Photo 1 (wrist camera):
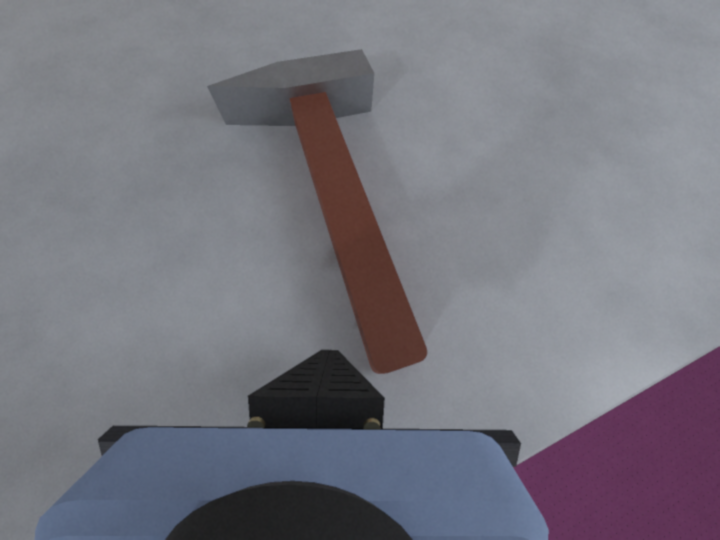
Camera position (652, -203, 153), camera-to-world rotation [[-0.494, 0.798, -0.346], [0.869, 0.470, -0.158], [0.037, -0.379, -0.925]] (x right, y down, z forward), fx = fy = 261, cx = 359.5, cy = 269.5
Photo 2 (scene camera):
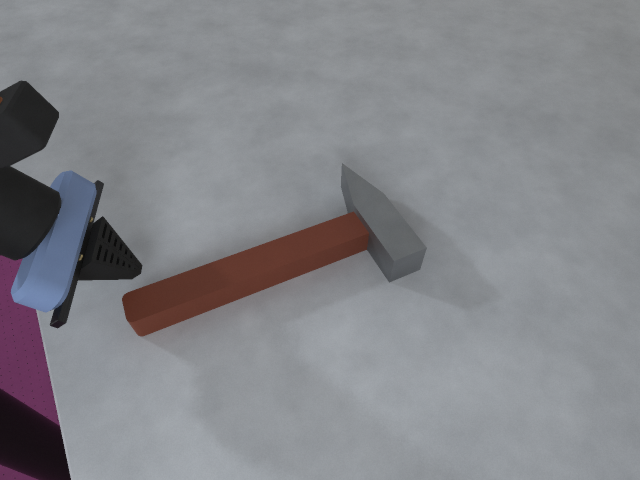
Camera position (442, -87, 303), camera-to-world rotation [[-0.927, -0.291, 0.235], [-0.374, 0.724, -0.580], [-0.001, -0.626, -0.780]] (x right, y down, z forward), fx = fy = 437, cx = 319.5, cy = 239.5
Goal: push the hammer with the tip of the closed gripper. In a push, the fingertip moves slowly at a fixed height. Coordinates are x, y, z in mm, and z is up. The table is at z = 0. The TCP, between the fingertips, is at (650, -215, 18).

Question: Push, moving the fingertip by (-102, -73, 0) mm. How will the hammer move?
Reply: It slides, and turns counterclockwise by about 10° (seen from above).

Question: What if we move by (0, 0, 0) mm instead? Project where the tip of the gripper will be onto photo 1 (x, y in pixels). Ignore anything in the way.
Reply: (330, 360)
